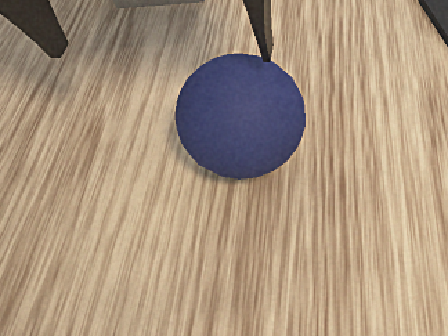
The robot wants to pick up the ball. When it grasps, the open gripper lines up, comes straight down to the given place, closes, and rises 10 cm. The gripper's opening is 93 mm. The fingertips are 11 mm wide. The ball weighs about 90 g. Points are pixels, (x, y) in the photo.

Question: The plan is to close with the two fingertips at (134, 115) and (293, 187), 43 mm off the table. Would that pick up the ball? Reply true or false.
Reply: false
